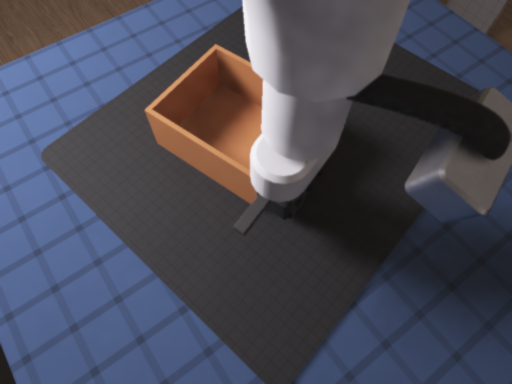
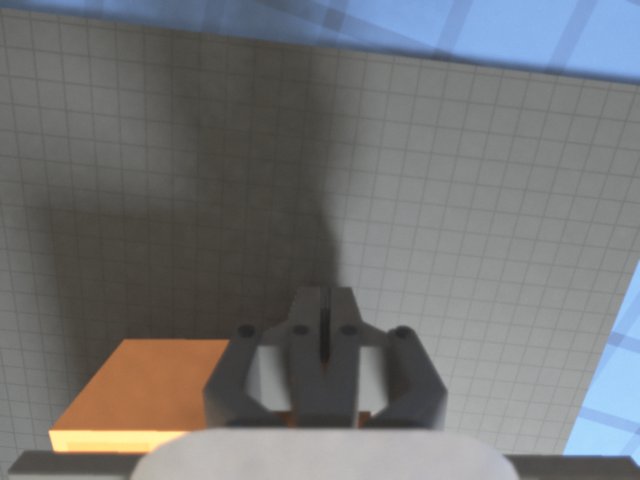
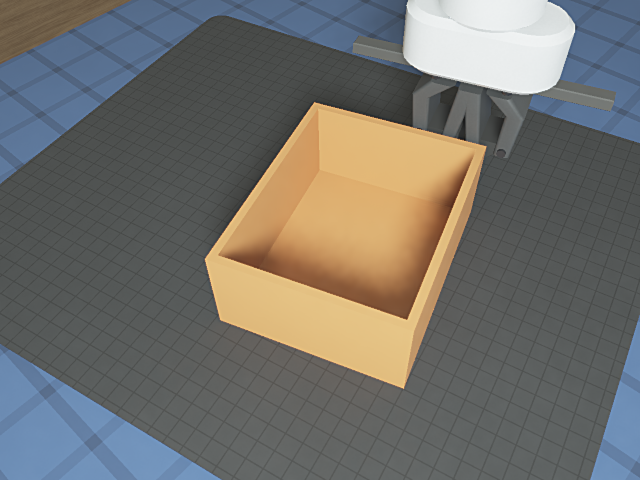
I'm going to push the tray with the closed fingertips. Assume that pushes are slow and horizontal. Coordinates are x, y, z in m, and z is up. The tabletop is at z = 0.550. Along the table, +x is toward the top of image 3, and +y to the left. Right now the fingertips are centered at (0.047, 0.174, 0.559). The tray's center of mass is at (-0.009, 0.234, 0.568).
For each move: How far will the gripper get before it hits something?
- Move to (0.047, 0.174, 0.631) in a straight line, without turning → All the way
